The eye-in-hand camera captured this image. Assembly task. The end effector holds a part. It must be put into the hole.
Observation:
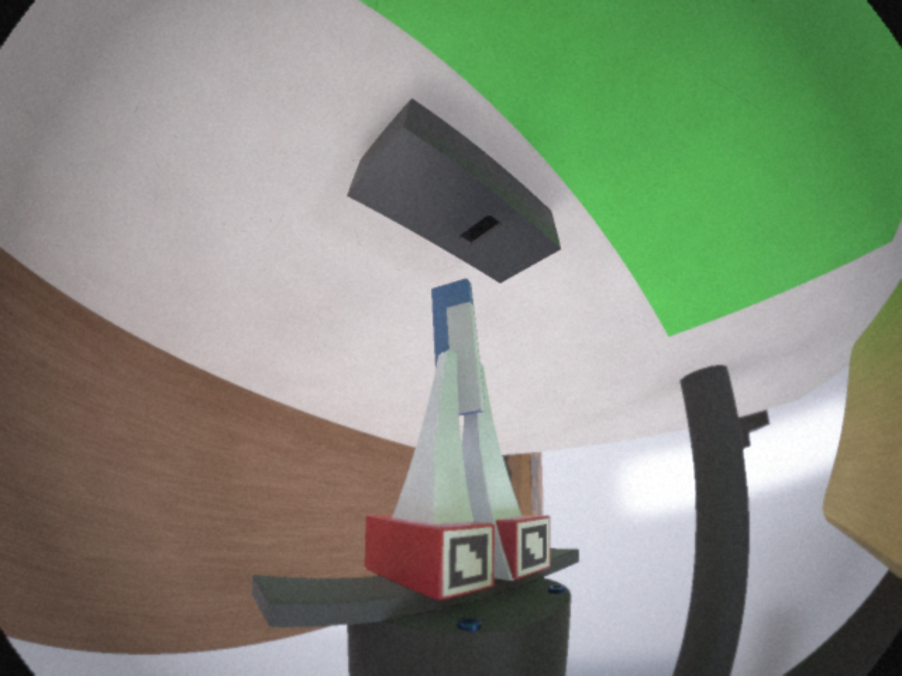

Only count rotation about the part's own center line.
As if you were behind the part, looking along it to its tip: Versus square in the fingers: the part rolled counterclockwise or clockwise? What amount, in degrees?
Clockwise, 25°
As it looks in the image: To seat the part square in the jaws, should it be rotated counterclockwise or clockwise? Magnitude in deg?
Counterclockwise, 25°
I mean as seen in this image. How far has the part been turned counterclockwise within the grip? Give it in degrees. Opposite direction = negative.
-25
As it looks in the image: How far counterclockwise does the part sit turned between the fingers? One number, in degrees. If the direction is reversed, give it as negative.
-25
